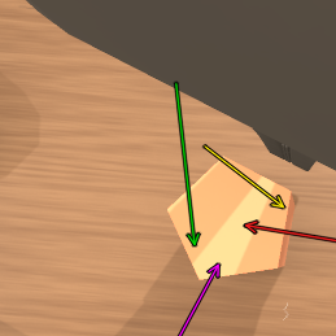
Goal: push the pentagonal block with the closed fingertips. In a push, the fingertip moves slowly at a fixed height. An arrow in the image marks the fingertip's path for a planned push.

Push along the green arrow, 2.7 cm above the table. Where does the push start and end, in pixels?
From (176, 83) to (194, 244)

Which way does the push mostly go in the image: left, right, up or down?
down

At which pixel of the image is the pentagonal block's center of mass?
(241, 224)

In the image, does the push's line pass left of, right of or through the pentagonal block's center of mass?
Left of it

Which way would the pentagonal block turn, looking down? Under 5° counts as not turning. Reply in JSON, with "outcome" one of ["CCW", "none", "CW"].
{"outcome": "CCW"}
